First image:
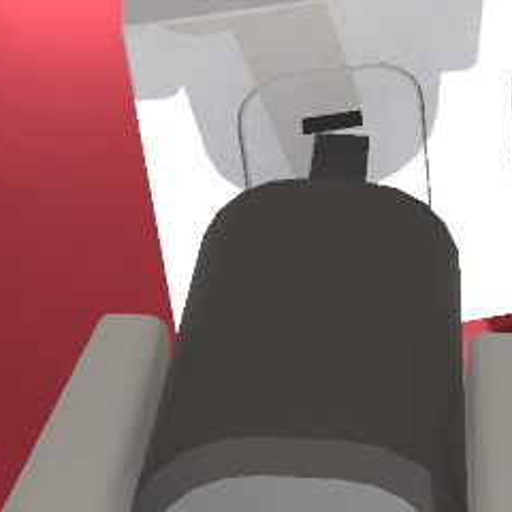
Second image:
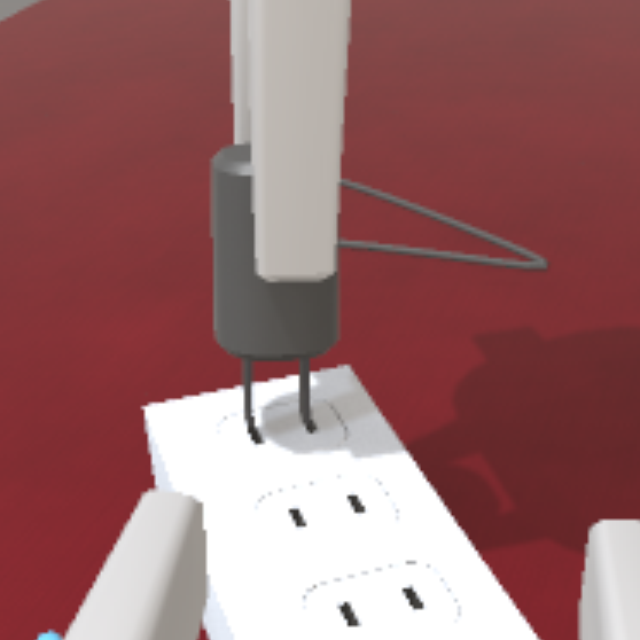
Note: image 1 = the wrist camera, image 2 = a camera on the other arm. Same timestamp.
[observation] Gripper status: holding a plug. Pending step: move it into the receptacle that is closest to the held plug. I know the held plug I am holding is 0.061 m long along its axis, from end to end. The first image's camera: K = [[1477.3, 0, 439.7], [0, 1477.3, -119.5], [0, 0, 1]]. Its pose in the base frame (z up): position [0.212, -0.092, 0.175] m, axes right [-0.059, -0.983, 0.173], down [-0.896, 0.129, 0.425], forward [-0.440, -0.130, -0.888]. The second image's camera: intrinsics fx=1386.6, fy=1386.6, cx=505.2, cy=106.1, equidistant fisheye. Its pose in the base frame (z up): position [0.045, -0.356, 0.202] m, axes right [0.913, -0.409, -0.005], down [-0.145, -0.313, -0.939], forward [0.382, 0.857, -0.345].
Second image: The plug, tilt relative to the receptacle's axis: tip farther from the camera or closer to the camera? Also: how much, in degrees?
11° closer

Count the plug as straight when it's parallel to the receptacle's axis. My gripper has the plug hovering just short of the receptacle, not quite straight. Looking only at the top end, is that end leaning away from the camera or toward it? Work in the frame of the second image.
Away from the camera.

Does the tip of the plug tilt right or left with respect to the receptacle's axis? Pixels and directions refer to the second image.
Left

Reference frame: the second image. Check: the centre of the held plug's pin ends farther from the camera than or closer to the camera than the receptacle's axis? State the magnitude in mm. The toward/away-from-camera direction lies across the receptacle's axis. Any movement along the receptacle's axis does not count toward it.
0.2 mm closer

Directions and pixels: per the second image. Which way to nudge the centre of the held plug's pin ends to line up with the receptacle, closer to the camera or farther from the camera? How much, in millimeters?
0.2 mm farther

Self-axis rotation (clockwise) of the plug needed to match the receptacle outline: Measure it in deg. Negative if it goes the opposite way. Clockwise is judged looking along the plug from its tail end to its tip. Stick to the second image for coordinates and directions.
-8

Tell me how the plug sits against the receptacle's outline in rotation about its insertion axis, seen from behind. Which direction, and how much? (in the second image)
Clockwise, 8 degrees
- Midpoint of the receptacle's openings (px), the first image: (337, 165)
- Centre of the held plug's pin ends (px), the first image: (340, 185)
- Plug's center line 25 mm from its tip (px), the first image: (325, 313)
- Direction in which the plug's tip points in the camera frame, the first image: [0.00, -0.34, 0.94]
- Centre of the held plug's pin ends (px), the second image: (277, 422)
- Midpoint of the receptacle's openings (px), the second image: (282, 430)
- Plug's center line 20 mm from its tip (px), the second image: (275, 337)
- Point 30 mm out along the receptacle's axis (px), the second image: (271, 313)
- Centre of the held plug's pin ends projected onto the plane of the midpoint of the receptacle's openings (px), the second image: (278, 431)
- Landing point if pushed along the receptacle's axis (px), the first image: (338, 173)
